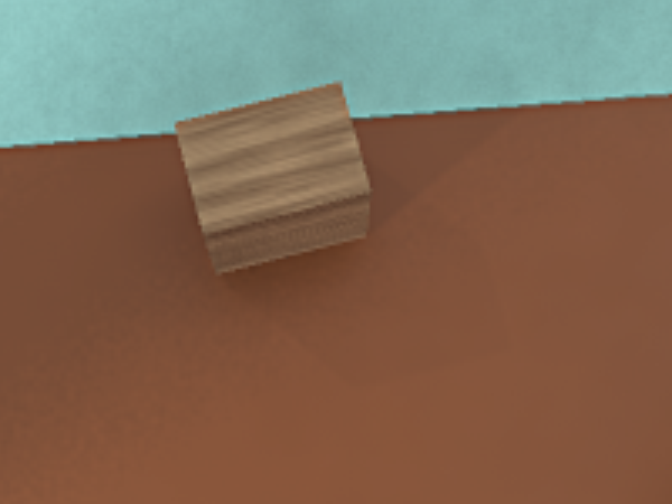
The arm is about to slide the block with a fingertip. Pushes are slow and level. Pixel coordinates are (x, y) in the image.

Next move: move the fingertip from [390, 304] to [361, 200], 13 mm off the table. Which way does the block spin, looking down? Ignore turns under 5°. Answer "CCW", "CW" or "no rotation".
CCW
